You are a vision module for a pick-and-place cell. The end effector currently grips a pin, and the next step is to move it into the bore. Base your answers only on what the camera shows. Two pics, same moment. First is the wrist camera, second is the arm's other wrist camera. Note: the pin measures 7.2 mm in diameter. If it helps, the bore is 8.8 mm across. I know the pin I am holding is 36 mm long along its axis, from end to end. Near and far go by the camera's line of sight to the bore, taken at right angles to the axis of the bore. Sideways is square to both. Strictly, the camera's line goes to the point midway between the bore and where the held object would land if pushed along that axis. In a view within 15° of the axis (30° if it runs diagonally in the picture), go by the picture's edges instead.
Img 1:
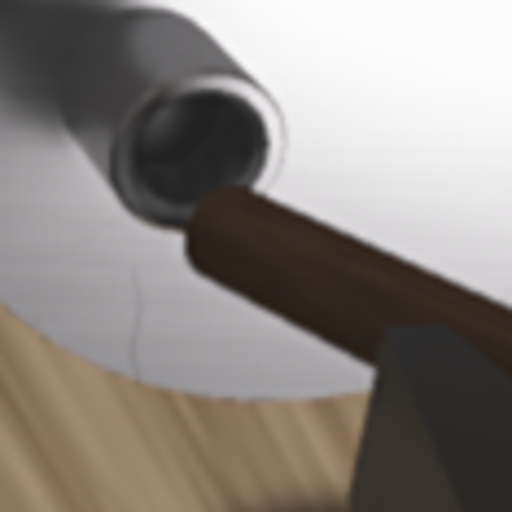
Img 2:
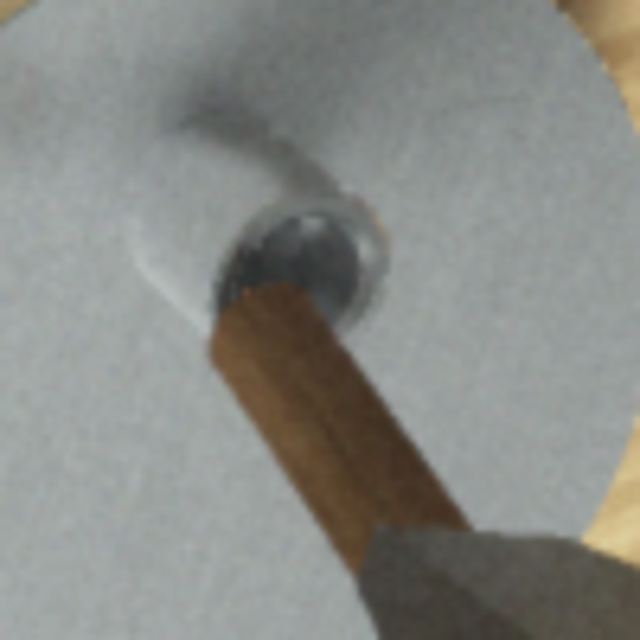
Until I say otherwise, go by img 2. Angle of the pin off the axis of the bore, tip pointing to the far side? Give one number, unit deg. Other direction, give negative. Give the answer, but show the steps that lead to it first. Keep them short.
If it were straight, the pin would be seen about 39° from end-on
It's seen about 54° from end-on
Its rear end leans 54 - 39 = 15° to the far side, so its tip points to the near side
So: -15
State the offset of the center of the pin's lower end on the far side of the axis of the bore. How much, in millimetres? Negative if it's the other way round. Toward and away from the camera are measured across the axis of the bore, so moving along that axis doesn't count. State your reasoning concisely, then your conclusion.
Img 2: tip at (256, 324), bore at (304, 289)
Img 1: tip at (222, 231), bore at (199, 154)
Let g be the gap along the axis, d the offset away from img 2's camera, and s the offset downward in img 2
s ≈ 3.6 mm
In img 2 it looks -0.8 mm out along the axis: 0.63 g + 0.78 d - 0.01 s = -0.8
In img 1 it looks -2.2 mm across the axis (right is positive): 0.96 d + 0.27 s = -2.2
Solving: g = 2.9 mm, d = -3.3 mm
So: -3.3
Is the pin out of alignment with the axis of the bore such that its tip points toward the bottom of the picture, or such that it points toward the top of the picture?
up
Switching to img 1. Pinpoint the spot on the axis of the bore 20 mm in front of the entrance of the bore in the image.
(309, 283)
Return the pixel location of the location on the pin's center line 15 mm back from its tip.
(363, 300)
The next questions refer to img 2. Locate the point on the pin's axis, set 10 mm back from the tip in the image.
(335, 439)
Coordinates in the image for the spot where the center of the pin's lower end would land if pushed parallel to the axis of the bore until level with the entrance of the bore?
(234, 303)
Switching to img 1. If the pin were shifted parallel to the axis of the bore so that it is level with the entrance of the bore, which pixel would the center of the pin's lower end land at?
(208, 213)
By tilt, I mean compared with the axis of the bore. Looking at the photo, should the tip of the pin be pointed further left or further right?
It should be pointed further right.
